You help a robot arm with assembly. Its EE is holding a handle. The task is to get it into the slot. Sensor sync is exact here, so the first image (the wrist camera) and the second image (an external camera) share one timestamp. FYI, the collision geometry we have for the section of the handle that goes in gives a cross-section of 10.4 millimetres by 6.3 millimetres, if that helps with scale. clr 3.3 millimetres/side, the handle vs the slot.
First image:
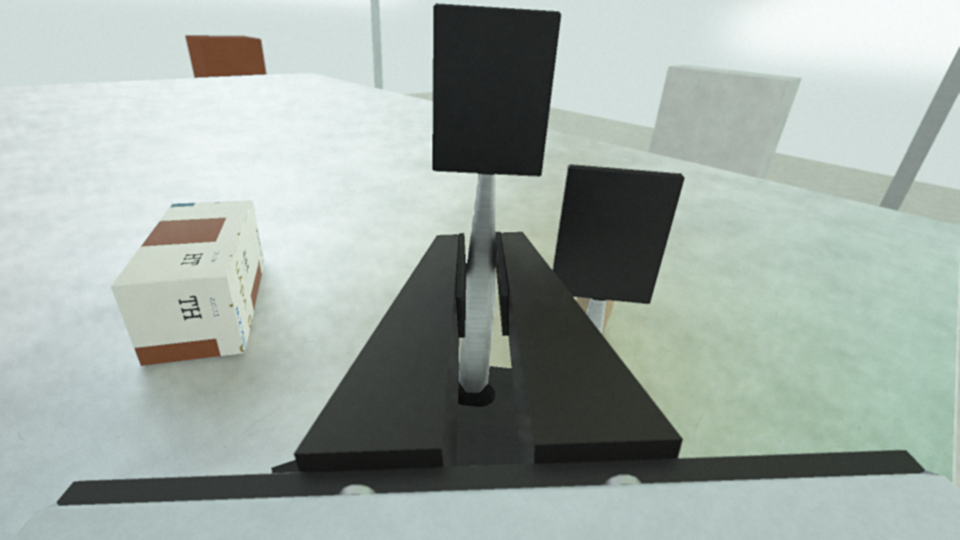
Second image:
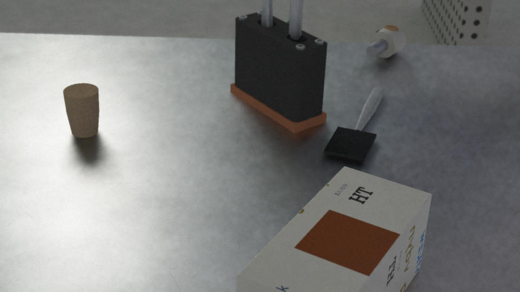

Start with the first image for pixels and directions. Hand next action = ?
Turn the handle 7 deg clockwise, as seen from its back end. Then slide it straight in.
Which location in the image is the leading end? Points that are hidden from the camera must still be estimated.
[472, 388]
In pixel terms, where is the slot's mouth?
[471, 392]
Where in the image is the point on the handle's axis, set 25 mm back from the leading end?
[476, 332]
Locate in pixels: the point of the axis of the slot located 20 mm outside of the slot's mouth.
[474, 348]
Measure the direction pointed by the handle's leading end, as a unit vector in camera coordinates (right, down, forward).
[-0.06, 0.87, 0.48]
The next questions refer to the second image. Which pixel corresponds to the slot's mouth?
[296, 38]
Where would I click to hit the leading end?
[294, 38]
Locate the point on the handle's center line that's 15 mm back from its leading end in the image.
[295, 19]
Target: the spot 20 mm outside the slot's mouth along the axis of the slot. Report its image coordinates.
[298, 12]
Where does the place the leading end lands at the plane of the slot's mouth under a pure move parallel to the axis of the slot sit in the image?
[294, 38]
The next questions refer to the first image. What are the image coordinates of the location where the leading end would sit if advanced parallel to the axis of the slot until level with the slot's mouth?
[472, 389]
